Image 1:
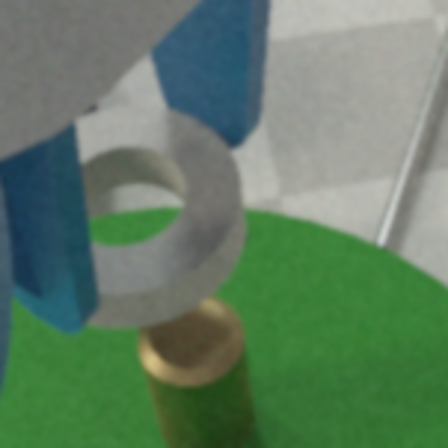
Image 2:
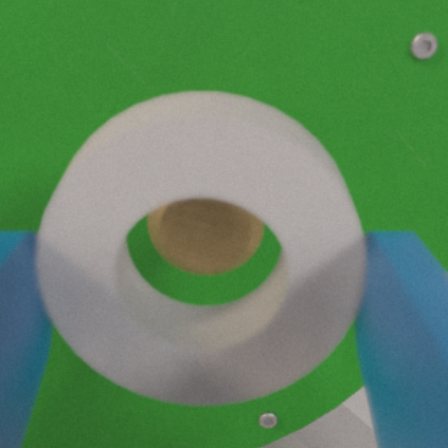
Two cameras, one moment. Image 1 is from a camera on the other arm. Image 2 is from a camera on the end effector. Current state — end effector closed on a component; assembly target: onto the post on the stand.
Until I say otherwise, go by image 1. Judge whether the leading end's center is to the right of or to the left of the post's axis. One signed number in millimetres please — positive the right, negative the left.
-5.6
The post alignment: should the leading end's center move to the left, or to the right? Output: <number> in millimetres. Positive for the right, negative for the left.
5.6
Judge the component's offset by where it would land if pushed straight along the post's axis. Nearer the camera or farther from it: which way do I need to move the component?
Nearer the camera.
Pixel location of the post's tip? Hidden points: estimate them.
(189, 332)
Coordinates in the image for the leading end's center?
(132, 232)
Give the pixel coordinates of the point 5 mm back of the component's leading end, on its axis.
(127, 212)
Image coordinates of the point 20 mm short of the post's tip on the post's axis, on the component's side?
(176, 264)
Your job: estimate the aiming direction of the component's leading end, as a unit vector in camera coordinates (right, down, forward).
[0.01, 0.57, 0.82]
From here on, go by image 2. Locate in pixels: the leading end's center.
(204, 239)
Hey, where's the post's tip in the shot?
(205, 230)
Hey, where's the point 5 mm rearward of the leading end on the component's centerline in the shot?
(203, 259)
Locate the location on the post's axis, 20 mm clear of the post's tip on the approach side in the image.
(199, 300)
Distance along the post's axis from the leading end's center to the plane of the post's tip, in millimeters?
20.8 mm
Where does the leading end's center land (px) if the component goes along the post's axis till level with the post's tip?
(209, 174)
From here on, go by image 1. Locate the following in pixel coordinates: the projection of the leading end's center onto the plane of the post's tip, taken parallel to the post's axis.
(149, 303)
